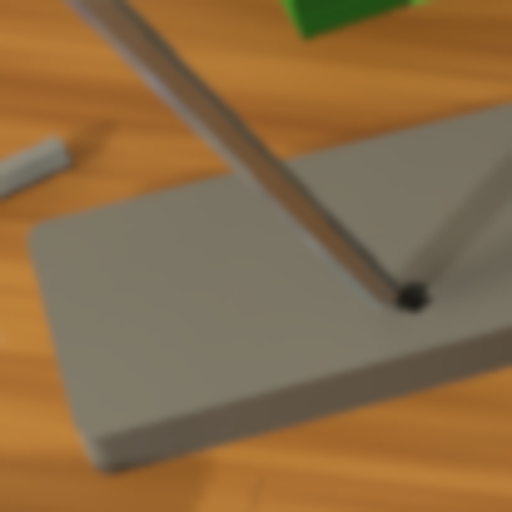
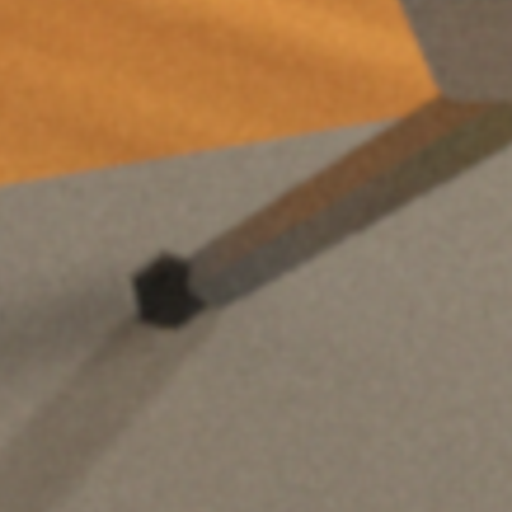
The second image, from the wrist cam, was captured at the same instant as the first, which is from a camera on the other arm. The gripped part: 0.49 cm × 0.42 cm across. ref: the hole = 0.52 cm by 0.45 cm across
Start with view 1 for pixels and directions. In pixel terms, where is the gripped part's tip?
(384, 294)
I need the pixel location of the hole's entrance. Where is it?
(412, 296)
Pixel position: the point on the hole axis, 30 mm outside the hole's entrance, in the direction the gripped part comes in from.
(371, 132)
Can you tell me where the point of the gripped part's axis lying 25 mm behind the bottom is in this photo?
(276, 184)
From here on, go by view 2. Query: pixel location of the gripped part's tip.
(218, 276)
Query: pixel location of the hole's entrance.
(167, 292)
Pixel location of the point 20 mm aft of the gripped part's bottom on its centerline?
(325, 211)
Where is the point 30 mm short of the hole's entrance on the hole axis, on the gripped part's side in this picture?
(130, 211)
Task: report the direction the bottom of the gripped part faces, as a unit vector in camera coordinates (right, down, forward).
[-0.51, 0.21, 0.84]
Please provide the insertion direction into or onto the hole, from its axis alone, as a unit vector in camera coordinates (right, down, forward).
[-0.16, 0.18, 0.97]
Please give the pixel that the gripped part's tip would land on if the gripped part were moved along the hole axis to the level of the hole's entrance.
(220, 280)
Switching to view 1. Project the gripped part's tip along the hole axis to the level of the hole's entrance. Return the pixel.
(386, 304)
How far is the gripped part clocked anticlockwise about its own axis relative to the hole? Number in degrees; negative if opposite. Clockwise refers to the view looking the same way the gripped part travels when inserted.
-12
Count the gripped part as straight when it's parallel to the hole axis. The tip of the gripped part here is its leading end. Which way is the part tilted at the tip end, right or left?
Right
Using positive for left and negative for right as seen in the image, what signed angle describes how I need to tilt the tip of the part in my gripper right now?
22°
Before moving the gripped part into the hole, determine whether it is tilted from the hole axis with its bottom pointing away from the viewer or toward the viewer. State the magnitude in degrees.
0°
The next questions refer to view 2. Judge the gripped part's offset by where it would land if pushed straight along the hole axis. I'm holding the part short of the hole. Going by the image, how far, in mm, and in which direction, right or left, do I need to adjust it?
3 mm, left
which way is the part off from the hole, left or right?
right
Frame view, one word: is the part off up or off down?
up
